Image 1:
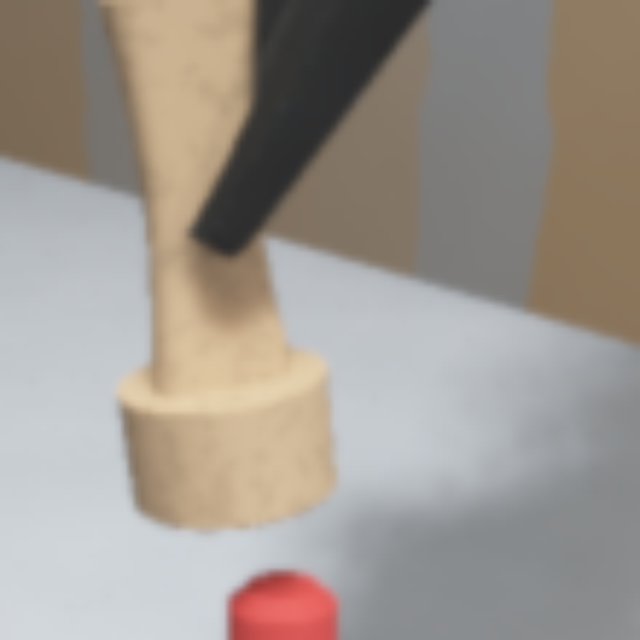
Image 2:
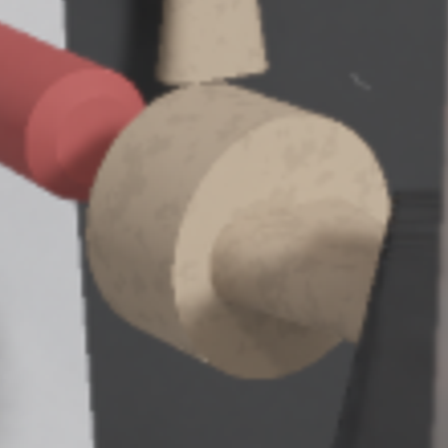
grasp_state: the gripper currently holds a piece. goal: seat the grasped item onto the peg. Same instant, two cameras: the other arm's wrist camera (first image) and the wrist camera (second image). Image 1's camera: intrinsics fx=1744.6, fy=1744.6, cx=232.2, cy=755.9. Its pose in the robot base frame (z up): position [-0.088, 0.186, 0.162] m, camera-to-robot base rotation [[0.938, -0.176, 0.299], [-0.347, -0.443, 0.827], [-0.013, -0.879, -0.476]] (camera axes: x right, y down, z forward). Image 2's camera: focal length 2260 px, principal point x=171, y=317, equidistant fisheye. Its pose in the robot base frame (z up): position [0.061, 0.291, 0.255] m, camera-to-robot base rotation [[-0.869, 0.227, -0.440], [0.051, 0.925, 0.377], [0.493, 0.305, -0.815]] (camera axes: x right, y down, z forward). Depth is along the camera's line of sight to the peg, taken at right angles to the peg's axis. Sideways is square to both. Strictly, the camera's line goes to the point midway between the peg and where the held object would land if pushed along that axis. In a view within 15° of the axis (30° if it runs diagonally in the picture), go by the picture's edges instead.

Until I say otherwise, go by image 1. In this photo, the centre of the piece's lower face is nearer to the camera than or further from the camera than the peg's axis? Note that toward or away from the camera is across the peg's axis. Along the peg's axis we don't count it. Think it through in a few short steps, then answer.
Image 1: leading end at x=235, y=491, peg at x=281, y=584
Image 2: leading end at x=193, y=209, peg at x=97, y=141
Let g be the gap along the axis, d the offset away from image 1's camera, and s the offset to the right in image 1
s ≈ -5.0 mm
In image 1 it looks 10.0 mm out along the axis: 0.92 g + 0.39 d + 0.01 s = 10.0
In image 2 it looks 1.4 mm across the axis (down is positive): 0.97 d + 0.25 s = 1.4
Solving: g = 9.8 mm, d = 2.7 mm
Answer: Further

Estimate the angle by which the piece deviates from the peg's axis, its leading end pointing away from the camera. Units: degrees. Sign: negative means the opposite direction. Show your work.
If it were straight, the piece would be seen about 70° from end-on
It's seen about 69° from end-on
Its back end leans 70 - 69 = 1° nearer to the camera, so its leading end points further from the camera
Answer: 1

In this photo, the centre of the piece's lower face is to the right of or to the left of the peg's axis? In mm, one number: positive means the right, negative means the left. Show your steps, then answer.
Leading end at x=235, y=491, peg at x=281, y=584
Gap along the axis ≈ 9.7 mm
Pushed straight on, it lands at x=236, y=575
Its miss has a component of 45.7 px to the left
Scale that way ≈ 9.13 px/mm
Offset = 45.7 / 9.13 = 5.0 mm
Answer: -5.0

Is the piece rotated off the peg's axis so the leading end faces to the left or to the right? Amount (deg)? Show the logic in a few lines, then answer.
Leading end at x=235, y=491
30 mm back along its center line: x=201, y=207
If it were straight, that would be at x=231, y=204
The difference has a component of 29.6 px to the left
At about 10.07 px/mm, that's 29.6 / 10.07 = 2.9 mm
Its back end leans asin(2.9 / 30) = 6° that way, so its leading end points to the right
Answer: 6° right
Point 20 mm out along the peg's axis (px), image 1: x=282, y=405
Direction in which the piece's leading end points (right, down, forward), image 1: [0.11, 0.86, 0.50]
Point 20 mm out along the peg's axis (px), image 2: x=215, y=201
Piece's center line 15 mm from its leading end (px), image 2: x=303, y=257
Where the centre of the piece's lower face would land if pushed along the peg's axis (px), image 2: x=137, y=180
